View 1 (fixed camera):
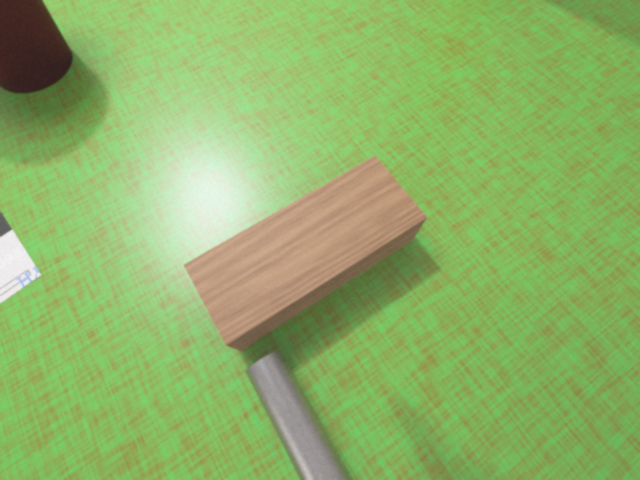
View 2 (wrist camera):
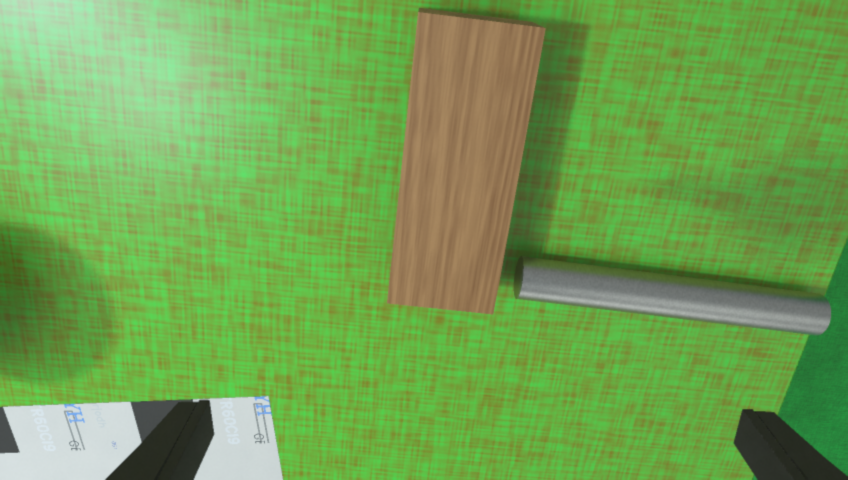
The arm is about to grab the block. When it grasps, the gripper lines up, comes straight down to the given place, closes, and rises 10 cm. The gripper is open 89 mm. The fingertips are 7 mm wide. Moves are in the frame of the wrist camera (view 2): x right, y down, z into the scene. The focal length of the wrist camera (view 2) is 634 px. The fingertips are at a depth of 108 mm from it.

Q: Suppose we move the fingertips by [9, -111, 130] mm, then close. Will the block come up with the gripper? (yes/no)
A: yes

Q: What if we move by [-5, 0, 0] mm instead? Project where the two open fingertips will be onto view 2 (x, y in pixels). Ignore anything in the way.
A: [180, 416] and [704, 425]

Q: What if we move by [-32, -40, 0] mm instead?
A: [23, 178] and [548, 188]

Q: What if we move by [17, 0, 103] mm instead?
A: [367, 329] and [634, 334]

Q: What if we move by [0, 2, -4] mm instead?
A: [204, 432] and [748, 441]

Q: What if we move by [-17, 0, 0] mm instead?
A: [112, 416] and [636, 425]
